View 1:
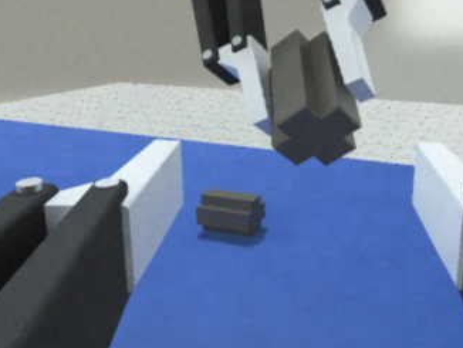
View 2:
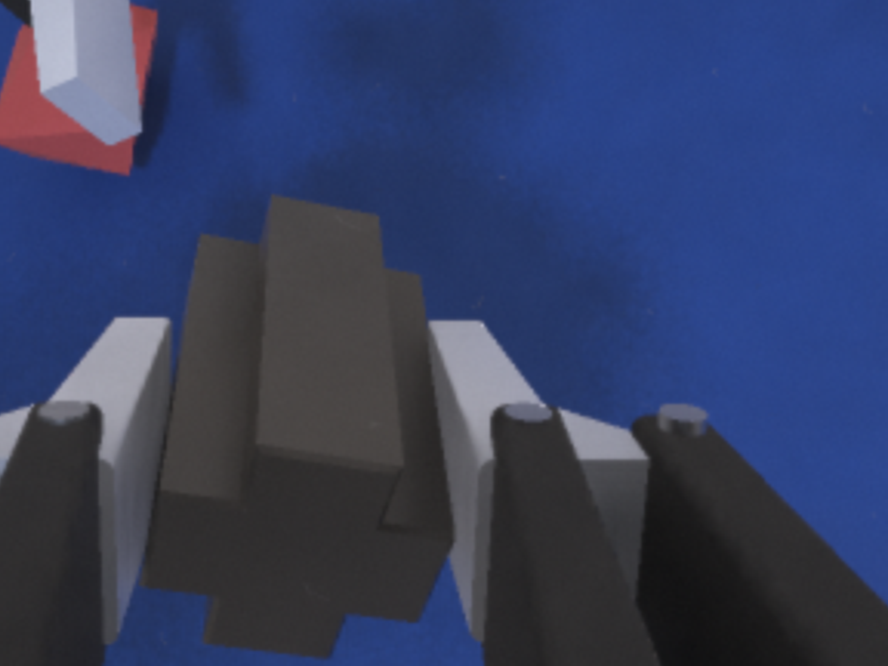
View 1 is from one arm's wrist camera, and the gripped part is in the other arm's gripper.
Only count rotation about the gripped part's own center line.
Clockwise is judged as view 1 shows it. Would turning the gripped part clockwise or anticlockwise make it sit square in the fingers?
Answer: Clockwise
